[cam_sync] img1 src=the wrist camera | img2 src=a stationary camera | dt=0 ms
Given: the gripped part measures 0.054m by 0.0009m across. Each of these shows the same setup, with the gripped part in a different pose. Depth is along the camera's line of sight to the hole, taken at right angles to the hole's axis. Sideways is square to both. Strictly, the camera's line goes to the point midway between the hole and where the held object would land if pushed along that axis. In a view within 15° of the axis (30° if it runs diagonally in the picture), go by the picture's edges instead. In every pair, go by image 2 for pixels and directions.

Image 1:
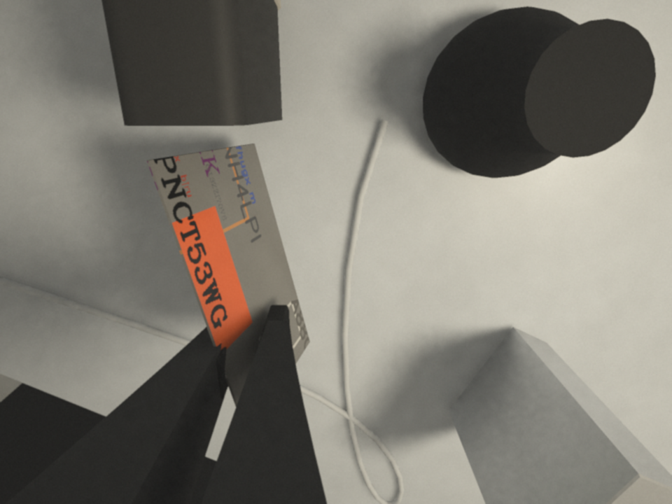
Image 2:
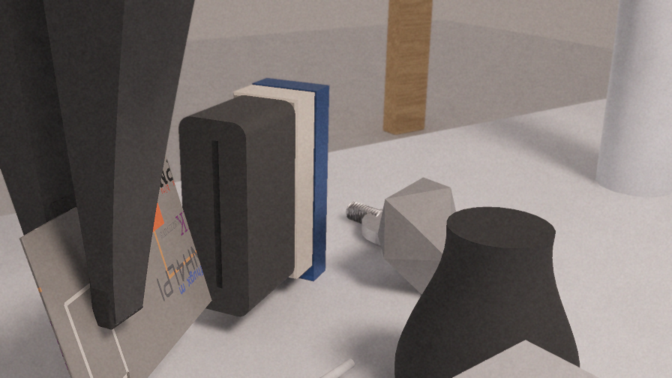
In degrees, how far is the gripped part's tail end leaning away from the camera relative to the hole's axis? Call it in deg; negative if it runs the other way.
-13
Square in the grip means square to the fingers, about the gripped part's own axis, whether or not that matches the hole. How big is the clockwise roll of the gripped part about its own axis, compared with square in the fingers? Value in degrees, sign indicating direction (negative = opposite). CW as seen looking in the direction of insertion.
-18
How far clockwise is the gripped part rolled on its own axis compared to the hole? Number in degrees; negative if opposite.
-17
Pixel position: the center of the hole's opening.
(217, 216)

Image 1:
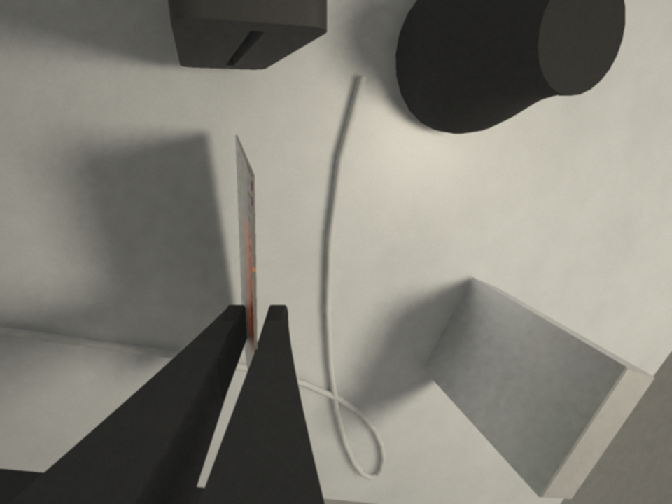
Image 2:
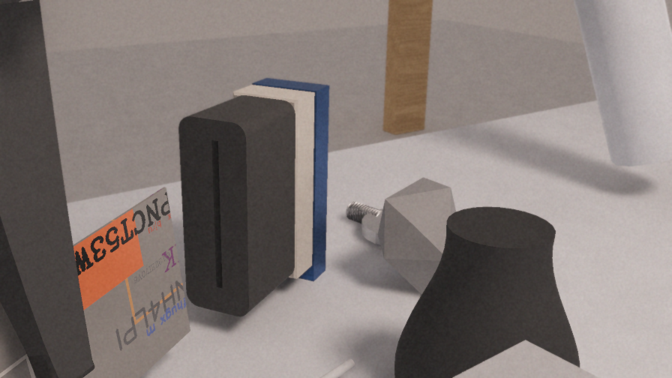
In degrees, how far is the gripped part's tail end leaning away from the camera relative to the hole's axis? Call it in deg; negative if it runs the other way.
+5
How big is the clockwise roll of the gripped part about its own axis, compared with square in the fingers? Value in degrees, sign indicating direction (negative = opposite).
+16
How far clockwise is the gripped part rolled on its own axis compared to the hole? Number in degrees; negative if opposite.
-3
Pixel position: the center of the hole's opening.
(217, 216)

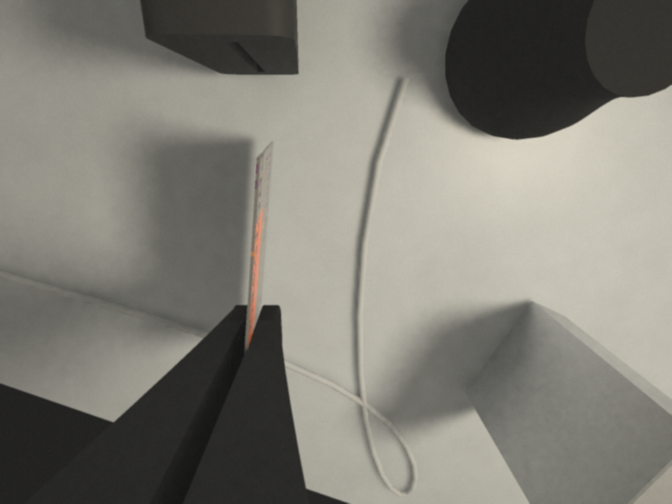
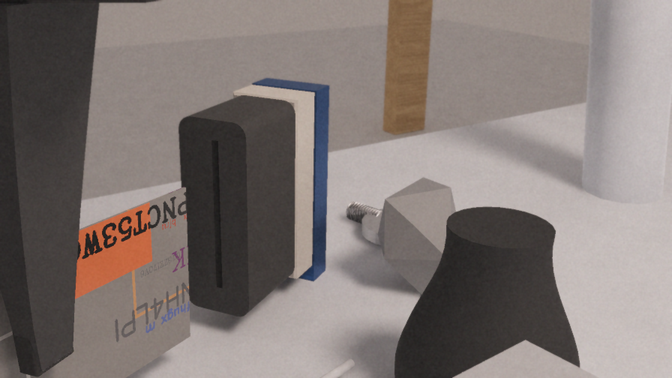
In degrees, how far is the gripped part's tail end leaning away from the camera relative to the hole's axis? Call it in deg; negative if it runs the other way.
+6
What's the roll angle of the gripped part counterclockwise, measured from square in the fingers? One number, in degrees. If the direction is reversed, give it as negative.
-5
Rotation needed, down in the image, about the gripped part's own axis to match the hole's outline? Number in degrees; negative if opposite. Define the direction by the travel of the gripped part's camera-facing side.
-1
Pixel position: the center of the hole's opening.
(217, 216)

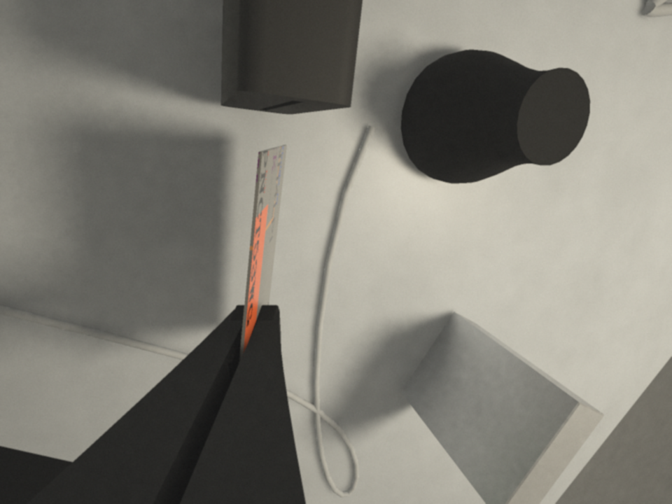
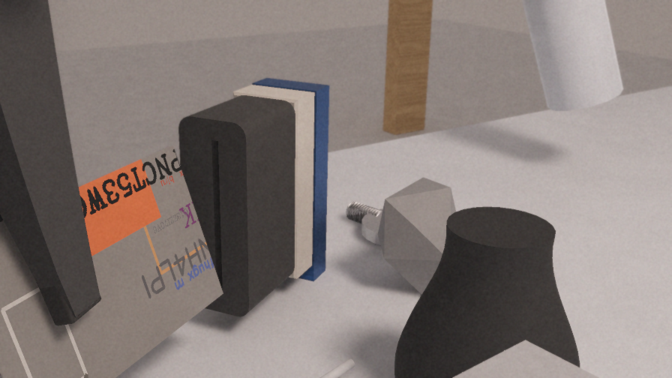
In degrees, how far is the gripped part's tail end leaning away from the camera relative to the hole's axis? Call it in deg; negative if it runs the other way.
+3
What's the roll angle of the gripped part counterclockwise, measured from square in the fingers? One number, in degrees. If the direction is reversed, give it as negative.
0
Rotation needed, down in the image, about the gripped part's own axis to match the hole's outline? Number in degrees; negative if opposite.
+18
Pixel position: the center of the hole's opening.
(217, 216)
